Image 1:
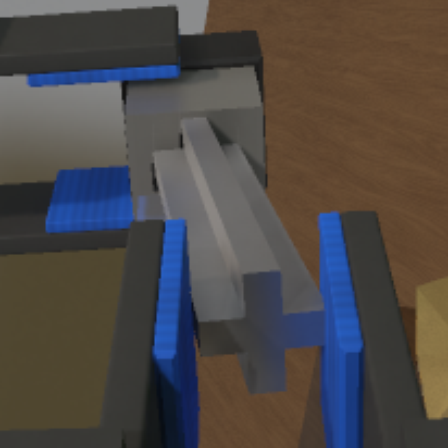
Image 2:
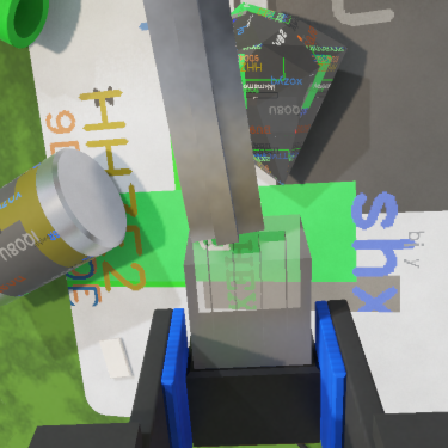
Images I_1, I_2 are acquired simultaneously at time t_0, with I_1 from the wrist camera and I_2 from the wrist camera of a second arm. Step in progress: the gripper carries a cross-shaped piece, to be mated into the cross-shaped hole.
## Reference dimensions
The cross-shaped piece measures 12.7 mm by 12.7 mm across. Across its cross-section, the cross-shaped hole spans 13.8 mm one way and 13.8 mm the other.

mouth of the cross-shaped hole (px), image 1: (197, 175)
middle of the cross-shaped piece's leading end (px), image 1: (196, 159)
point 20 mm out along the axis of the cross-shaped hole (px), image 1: (200, 230)
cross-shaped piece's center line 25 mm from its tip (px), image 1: (215, 207)
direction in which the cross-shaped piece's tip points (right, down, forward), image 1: [-0.06, -0.31, 0.95]
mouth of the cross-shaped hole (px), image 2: (245, 237)
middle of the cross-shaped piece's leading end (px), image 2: (228, 233)
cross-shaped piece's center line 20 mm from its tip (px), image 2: (207, 115)
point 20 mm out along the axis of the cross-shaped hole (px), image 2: (239, 120)
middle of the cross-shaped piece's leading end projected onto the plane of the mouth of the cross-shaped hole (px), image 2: (228, 238)
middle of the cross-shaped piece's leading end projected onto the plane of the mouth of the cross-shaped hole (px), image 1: (196, 156)

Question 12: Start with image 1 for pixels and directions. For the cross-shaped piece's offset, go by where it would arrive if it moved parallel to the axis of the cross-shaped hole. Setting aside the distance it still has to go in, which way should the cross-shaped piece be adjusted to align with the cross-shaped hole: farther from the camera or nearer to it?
Farther

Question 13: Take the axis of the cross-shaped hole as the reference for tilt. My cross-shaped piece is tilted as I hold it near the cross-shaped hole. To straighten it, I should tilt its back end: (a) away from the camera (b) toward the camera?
a

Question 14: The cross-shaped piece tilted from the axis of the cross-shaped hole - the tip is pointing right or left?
left

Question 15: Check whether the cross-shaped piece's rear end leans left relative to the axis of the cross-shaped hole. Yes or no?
no

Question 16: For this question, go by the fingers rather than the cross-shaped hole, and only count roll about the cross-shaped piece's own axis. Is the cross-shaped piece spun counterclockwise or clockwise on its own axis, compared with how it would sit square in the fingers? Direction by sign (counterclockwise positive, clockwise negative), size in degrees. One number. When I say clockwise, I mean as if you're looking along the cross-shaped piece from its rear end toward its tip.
+1

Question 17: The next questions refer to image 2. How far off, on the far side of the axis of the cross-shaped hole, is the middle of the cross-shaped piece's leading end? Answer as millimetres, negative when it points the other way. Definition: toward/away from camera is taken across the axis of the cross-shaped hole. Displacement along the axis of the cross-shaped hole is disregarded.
+0.1

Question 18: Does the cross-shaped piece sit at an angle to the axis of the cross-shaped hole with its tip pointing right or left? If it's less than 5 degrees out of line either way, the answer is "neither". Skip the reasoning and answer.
right

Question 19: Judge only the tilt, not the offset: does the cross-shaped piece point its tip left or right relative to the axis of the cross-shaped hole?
right

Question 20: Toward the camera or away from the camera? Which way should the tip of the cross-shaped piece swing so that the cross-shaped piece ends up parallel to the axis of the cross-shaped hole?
away

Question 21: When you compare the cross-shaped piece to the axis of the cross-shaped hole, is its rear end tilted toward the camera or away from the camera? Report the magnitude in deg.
5 degrees away
